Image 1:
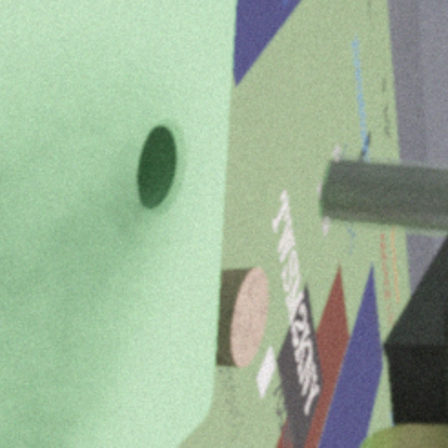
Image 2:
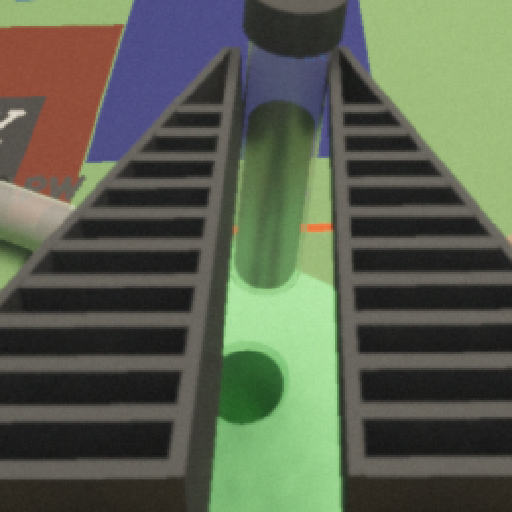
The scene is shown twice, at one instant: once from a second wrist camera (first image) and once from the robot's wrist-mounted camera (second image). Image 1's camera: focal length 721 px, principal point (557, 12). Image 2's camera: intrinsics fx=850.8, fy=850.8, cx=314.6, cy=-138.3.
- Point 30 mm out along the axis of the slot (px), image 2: (239, 281)
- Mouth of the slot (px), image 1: (163, 166)
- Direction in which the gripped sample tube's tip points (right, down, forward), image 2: [-0.11, 0.92, 0.38]
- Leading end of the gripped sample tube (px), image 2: (264, 268)
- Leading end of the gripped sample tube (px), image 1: (327, 188)
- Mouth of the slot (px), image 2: (244, 381)
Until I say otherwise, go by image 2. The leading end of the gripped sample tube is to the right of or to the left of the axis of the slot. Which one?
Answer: Right
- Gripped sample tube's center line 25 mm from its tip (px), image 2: (275, 173)
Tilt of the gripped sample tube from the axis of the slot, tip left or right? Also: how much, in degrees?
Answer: Left, 6 degrees
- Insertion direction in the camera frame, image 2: [0.00, 0.92, 0.39]
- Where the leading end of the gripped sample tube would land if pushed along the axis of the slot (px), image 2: (267, 381)
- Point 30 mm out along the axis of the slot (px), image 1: (308, 168)
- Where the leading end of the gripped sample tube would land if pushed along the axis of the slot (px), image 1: (167, 186)
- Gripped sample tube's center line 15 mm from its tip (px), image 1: (398, 195)
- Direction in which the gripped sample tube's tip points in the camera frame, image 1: [-0.99, -0.12, -0.07]
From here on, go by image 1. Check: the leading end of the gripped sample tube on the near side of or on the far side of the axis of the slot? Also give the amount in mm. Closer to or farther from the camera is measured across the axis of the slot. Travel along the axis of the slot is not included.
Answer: Far side, 3.0 mm
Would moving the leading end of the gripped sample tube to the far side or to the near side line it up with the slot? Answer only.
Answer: Near side
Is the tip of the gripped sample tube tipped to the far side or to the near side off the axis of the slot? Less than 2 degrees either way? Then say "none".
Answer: Near side
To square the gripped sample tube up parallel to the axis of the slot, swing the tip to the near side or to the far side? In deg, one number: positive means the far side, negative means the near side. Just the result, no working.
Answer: 4
